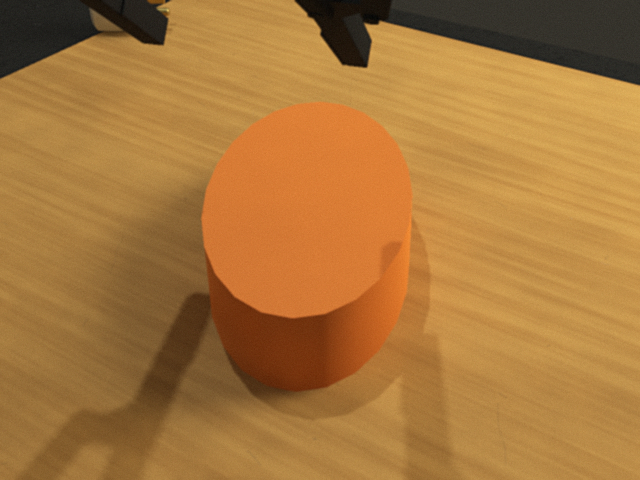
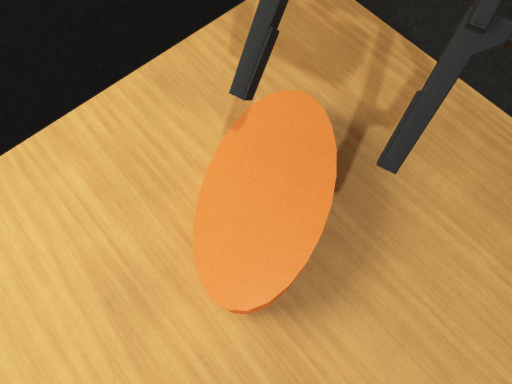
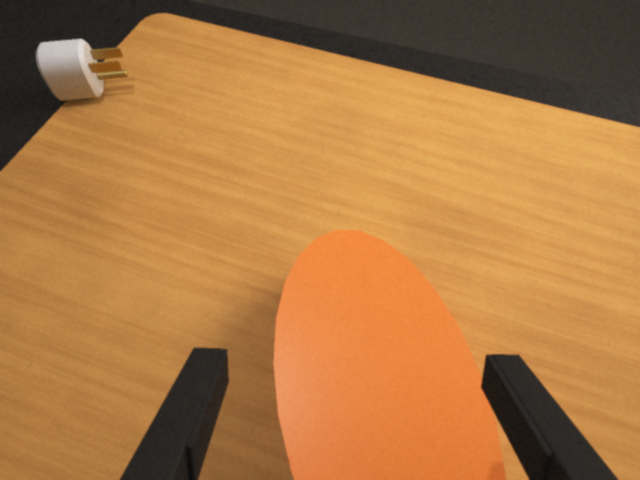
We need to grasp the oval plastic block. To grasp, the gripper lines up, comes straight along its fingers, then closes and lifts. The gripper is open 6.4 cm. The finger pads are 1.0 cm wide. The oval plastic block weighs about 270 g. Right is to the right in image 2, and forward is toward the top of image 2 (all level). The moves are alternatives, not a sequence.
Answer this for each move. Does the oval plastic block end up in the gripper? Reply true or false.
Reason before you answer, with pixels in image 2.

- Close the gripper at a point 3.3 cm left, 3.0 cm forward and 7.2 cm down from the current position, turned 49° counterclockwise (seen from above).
Open fingertips: (196, 163) and (289, 135)
Their height above the table: 2.5 cm
Way in: a finger hits the oval plastic block at (283, 107).
Answer: false

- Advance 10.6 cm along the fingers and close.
Open fingertips: (178, 276) and (277, 338)
Their height above the table: 2.8 cm
Way in: clear.
The fingers overlap it by 1.3 cm from their tips.
They meet a corner or a slope.
That's too steep for friction to hold.
Answer: false
